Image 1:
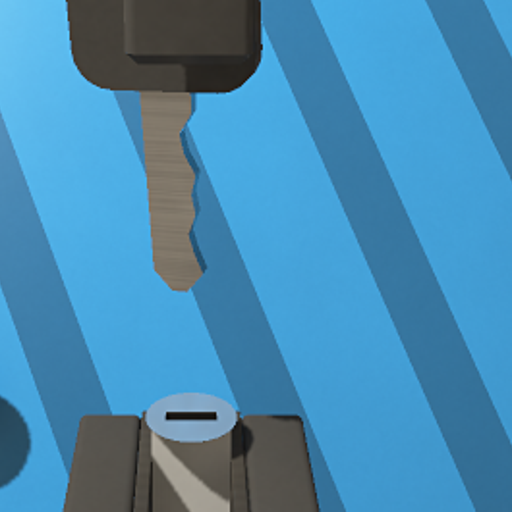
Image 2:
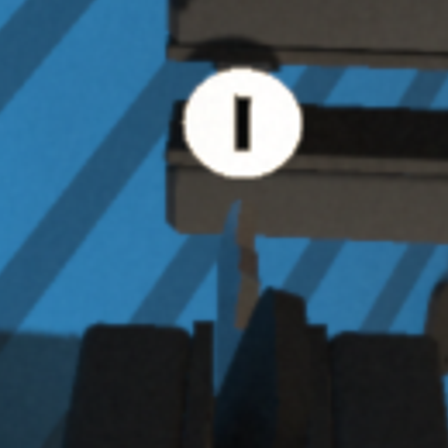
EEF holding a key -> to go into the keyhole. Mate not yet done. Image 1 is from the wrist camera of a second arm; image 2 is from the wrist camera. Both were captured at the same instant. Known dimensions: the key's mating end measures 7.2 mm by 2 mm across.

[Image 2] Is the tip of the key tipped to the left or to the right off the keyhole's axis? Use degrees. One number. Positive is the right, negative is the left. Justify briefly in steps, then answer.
Tip at (237, 215)
30 mm back along its center line: (240, 389)
If it were straight, that would be at (229, 370)
The difference has a component of 11.1 px to the right
At about 11.11 px/mm, that's 11.1 / 11.11 = 1.0 mm
Its tail end leans asin(1.0 / 30) = 2° that way, so its tip points to the left
So: -2

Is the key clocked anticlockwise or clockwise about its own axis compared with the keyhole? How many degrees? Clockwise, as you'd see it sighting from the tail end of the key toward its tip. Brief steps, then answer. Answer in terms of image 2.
Across its tip, its midline runs from (228, 212) to (246, 218)
Matched to the keyhole, that would run from (228, 215) to (247, 215)
So it's rolled about 19° clockwise
So: 19 deg clockwise

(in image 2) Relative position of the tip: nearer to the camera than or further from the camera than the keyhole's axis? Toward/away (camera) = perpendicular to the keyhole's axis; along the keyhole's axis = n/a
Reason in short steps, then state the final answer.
Image 2: tip at (237, 215), keyhole at (242, 123)
Image 1: tip at (182, 288), keyhole at (191, 416)
Let g be the gap along the axis, d the offset away from image 2's camera, and s the offset to the right in image 2
s ≈ 0.0 mm
In image 2 it looks 9.5 mm out along the axis: 0.41 g + 0.91 d = 9.5
In image 1 it looks 17.2 mm out along the axis: 0.85 g + 0.01 d - 0.52 s = 17.2
Solving: g = 20.2 mm, d = 1.3 mm
So: further

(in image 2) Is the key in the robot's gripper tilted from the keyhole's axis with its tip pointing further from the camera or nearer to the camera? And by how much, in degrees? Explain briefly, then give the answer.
Tip at (237, 215)
30 mm back along its center line: (240, 389)
If it were straight, that would be at (229, 370)
The difference has a component of 18.2 px further from the camera
At about 9.88 px/mm, that's 18.2 / 9.88 = 1.8 mm
Its tail end leans asin(1.8 / 30) = 3° that way, so its tip points nearer to the camera
So: 3 deg nearer
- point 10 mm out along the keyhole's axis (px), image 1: (191, 354)
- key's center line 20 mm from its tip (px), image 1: (172, 152)
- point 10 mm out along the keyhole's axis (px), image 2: (240, 161)
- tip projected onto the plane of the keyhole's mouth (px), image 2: (242, 133)
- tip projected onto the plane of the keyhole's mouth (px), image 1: (182, 416)
